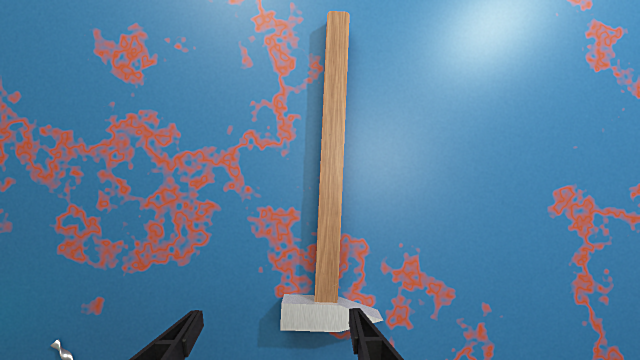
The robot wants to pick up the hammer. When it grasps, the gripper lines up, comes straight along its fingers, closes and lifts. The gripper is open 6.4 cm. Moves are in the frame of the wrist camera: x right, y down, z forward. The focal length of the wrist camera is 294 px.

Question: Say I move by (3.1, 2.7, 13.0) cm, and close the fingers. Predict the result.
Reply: It's held firmly, and lifts cleanly.

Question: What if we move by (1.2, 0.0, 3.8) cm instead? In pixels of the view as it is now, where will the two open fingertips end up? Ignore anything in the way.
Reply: (252, 286) and (363, 285)

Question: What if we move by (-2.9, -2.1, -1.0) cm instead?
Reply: (123, 278) and (281, 276)

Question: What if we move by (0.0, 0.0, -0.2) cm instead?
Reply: (202, 319) and (349, 317)
